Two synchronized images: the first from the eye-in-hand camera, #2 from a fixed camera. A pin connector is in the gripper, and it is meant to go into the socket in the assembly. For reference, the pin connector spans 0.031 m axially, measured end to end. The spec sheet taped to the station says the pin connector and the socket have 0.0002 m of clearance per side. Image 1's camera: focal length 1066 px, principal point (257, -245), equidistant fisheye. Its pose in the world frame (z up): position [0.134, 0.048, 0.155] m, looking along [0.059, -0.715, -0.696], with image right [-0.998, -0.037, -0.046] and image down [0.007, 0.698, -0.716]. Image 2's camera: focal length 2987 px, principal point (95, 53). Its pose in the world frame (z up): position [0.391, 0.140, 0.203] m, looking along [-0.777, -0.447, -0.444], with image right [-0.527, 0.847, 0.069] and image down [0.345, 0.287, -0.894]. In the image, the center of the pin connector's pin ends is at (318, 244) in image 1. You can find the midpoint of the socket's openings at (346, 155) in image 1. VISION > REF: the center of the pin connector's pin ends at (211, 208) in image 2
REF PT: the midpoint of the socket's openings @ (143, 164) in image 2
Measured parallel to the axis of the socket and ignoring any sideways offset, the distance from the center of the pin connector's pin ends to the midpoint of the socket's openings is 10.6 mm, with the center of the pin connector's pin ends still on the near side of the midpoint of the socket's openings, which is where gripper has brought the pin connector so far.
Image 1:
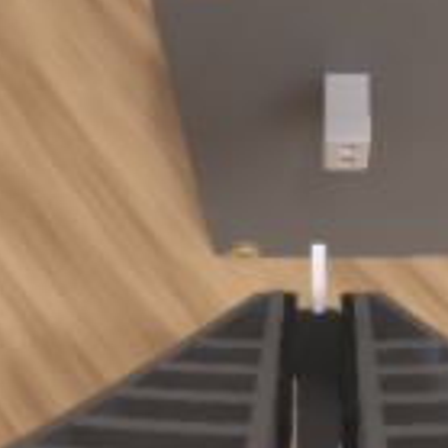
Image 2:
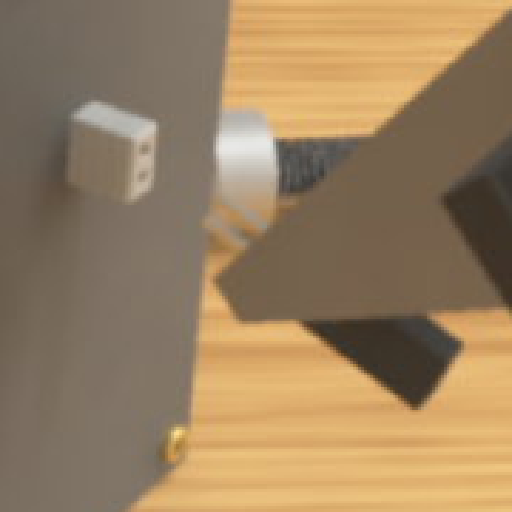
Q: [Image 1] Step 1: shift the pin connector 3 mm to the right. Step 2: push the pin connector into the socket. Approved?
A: Not yet. Swing the pin connector's tail end 20.1° nearer to the camera, pivoting on its tip. Then make that move, and guide it straight in.
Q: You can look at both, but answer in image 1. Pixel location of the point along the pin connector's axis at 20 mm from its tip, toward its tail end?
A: (318, 421)
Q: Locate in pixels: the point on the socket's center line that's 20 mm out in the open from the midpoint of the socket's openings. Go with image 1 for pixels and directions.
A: (346, 324)
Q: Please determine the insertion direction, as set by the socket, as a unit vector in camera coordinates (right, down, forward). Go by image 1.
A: [0.04, -0.70, 0.72]
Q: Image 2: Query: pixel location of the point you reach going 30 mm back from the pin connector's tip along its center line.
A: (431, 371)
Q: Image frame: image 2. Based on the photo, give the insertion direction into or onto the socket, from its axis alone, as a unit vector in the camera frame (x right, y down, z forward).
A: [-0.85, -0.29, 0.45]
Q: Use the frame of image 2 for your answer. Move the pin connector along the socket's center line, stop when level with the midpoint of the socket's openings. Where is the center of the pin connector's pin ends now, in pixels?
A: (129, 178)
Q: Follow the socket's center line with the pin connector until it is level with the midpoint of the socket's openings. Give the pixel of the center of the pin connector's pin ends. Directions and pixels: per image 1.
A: (319, 157)
